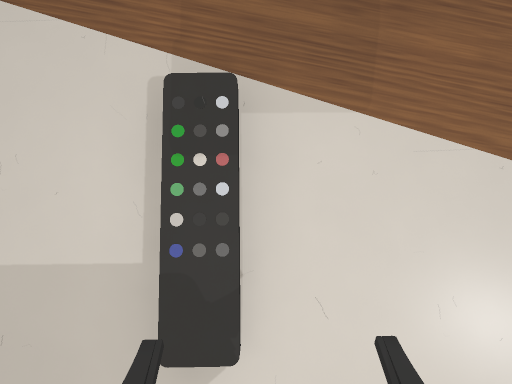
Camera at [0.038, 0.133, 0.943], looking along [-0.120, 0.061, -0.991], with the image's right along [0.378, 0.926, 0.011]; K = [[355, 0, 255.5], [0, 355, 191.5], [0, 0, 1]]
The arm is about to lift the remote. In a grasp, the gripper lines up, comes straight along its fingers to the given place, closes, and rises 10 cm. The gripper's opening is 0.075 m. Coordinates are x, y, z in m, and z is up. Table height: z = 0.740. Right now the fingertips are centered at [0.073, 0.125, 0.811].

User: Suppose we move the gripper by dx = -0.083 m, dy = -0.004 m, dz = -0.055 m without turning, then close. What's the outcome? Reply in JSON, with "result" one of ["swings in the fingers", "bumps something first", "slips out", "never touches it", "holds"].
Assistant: {"result": "holds"}
